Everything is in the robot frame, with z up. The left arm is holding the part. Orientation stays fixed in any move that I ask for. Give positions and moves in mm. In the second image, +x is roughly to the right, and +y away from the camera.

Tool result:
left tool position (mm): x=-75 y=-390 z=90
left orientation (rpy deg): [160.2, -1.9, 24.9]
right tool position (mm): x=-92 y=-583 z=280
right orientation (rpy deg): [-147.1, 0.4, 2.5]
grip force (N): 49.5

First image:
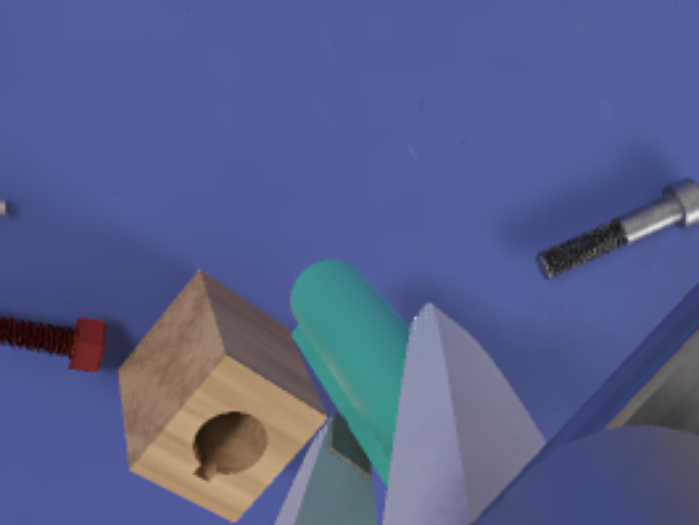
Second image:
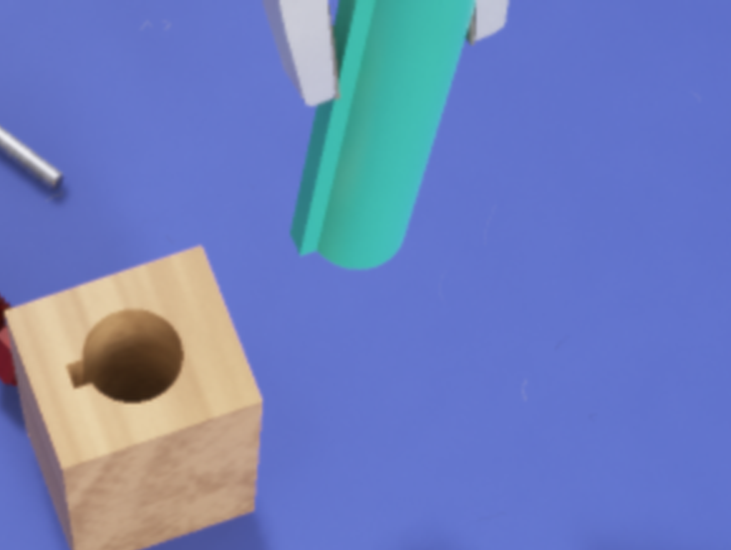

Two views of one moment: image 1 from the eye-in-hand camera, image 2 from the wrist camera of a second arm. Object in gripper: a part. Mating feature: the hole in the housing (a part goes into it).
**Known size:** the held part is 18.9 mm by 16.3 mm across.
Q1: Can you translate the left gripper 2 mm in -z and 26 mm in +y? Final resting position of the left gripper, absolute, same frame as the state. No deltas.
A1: x=-75 y=-364 z=88
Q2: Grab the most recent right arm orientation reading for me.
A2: [-147.1, 0.4, 2.5]
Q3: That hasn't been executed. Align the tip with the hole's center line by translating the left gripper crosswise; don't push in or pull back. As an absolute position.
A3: x=-110 y=-412 z=90
